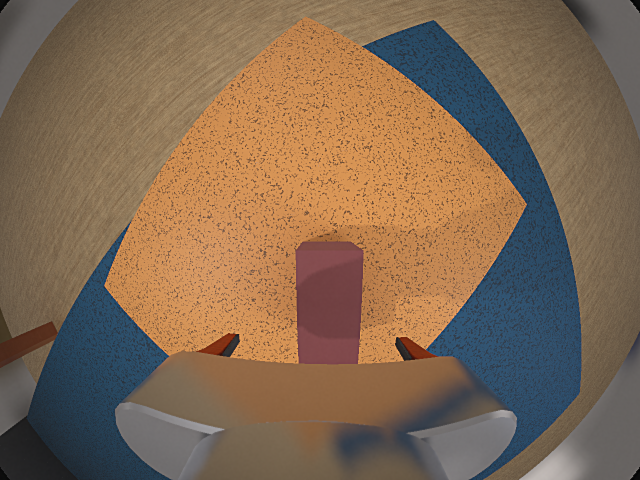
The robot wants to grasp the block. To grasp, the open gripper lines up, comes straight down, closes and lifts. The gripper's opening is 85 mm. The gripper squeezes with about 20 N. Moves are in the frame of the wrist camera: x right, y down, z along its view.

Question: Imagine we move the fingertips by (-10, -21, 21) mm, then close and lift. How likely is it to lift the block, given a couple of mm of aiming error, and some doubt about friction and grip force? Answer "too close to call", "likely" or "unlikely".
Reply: too close to call
